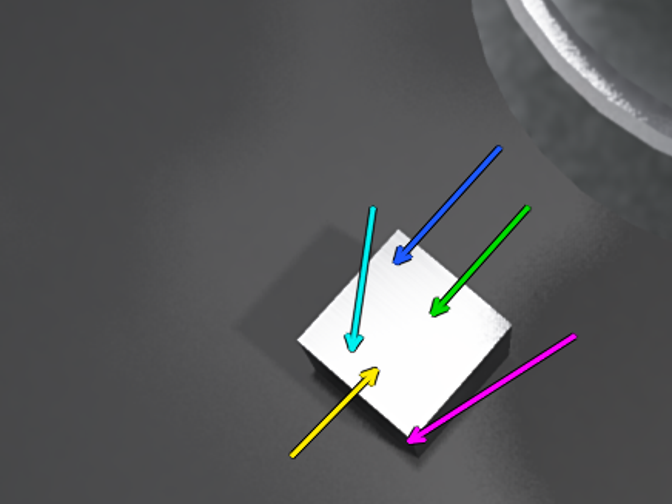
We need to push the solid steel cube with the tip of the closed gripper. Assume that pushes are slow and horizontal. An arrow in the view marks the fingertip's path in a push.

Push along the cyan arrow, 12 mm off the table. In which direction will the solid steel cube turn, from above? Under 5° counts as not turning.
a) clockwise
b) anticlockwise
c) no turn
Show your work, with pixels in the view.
The push goes from (373, 208) to (352, 348).
In the view, it goes mostly down.
The center of mass is at (408, 348). Projected to the push's height, it's at (410, 353).
The push's line passes left of the center of mass.
Pushing down, left of the center of mass, turns it counterclockwise.
Answer: b
